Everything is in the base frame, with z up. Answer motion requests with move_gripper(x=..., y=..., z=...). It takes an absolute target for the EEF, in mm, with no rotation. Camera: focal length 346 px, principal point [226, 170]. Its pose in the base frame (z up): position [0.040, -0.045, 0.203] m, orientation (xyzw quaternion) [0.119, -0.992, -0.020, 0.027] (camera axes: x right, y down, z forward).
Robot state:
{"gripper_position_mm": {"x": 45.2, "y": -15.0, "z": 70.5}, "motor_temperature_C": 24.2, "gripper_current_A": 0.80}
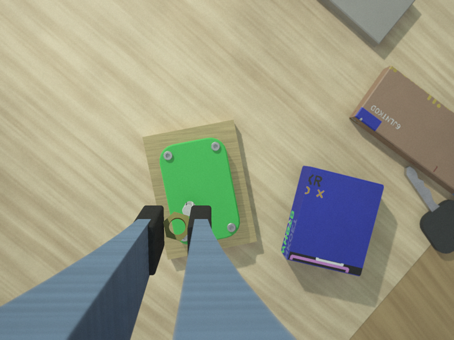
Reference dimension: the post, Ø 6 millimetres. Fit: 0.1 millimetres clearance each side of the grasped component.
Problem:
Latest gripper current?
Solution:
0.80 A
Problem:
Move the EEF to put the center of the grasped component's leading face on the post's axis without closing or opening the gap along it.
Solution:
move_gripper(x=43.5, y=-15.2, z=70.5)
